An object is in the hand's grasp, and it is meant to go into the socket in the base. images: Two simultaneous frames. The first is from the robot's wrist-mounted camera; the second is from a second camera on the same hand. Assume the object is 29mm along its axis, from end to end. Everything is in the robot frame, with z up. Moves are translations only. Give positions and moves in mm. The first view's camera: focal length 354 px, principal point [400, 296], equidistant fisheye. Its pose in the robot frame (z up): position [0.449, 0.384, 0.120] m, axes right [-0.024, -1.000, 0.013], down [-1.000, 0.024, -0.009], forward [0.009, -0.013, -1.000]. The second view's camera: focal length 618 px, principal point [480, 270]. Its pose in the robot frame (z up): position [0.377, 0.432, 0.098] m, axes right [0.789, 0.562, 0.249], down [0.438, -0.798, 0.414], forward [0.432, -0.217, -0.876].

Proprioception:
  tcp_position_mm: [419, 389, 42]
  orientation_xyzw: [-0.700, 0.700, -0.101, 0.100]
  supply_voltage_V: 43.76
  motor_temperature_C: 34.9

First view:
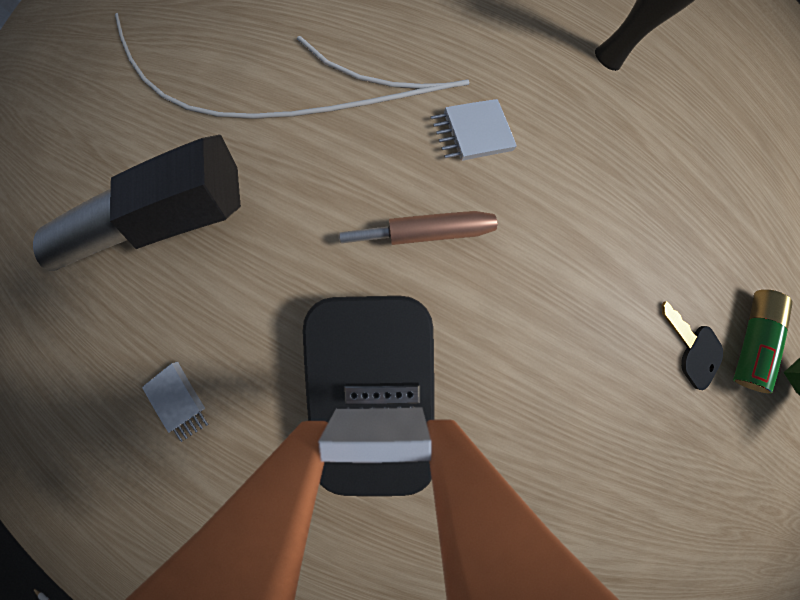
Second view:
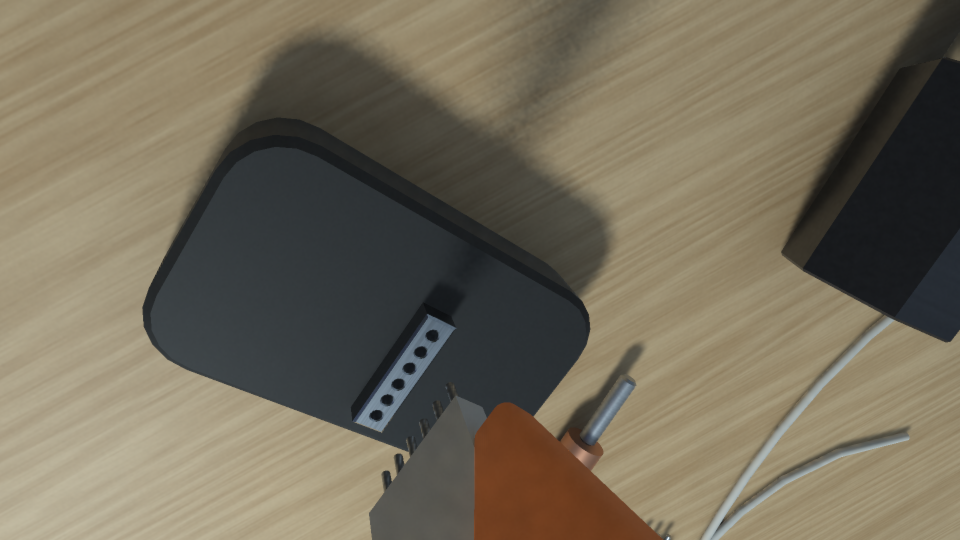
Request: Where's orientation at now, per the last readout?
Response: [-0.700, 0.700, -0.101, 0.100]

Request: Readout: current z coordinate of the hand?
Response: 42 mm

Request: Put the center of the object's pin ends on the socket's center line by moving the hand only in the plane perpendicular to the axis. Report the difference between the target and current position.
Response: [0, 0, 0]
